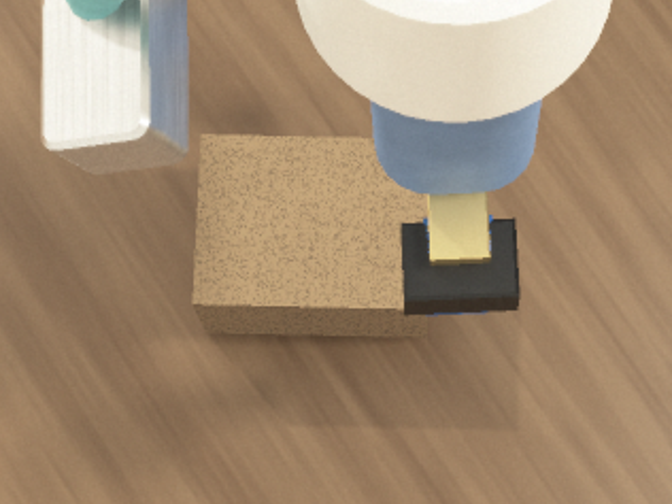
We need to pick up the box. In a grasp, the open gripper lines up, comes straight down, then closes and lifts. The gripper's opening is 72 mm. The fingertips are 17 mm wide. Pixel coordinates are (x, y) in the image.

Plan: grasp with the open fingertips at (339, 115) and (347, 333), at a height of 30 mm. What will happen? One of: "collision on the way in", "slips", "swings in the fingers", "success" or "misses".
success
